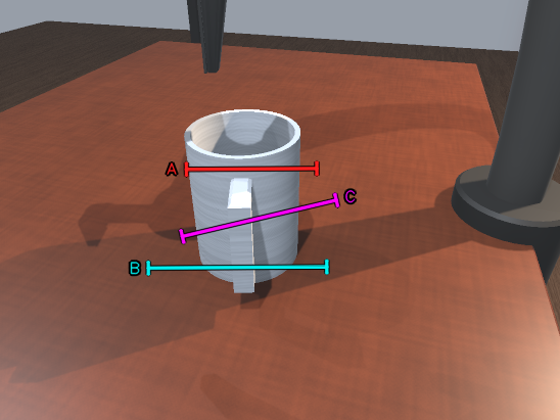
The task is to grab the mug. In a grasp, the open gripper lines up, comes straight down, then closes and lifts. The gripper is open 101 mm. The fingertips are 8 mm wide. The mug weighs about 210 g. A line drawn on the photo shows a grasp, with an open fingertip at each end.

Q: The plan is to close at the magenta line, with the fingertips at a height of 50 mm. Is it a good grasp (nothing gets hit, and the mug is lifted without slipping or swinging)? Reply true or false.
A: true
